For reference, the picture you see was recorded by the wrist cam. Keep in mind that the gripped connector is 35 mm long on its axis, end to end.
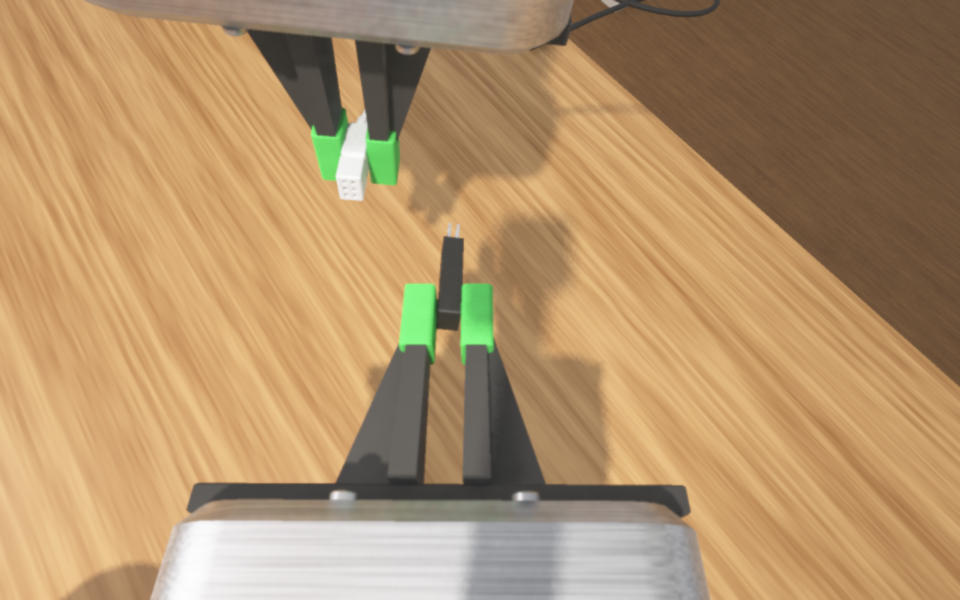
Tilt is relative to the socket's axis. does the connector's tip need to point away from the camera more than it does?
no
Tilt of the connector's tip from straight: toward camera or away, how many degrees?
Away, 7°
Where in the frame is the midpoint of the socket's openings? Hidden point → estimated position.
(350, 189)
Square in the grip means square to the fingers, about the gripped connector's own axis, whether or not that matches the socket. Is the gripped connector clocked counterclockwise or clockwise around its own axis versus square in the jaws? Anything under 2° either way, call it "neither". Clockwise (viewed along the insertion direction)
clockwise
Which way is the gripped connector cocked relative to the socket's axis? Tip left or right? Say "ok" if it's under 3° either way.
ok
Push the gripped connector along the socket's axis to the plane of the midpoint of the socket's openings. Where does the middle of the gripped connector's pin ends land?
(453, 229)
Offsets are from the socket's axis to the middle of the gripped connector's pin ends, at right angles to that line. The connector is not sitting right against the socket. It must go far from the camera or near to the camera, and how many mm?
Near to the camera, by 11 mm.
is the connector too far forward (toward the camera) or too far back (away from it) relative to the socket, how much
too far back, 11 mm
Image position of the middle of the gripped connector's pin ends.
(453, 230)
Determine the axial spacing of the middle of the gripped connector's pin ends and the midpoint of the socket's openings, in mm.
1
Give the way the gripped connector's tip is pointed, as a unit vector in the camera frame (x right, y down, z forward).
[0.00, -0.78, 0.63]
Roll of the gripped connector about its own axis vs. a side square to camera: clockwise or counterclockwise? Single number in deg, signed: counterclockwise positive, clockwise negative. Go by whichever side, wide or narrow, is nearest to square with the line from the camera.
-4
